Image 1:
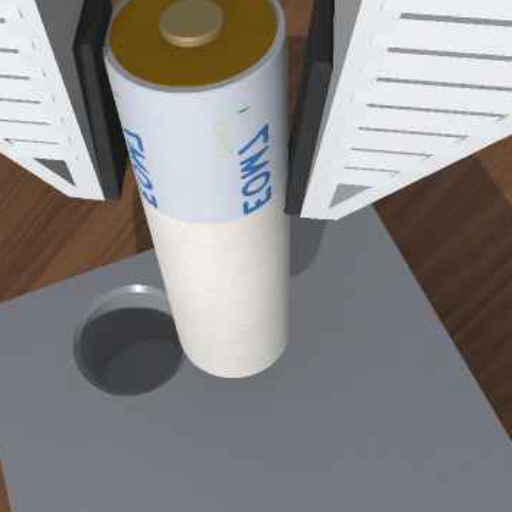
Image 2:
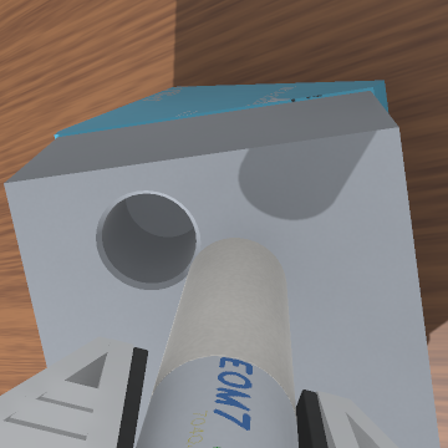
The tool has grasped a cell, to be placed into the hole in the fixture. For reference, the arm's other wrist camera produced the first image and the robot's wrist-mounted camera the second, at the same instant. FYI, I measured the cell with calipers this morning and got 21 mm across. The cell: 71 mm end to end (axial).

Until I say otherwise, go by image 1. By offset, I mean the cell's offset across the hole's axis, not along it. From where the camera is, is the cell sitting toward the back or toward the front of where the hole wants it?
front

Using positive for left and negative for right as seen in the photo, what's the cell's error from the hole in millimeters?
-20 mm

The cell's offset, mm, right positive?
20 mm

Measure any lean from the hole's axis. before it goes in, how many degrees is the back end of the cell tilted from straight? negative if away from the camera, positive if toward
-5°
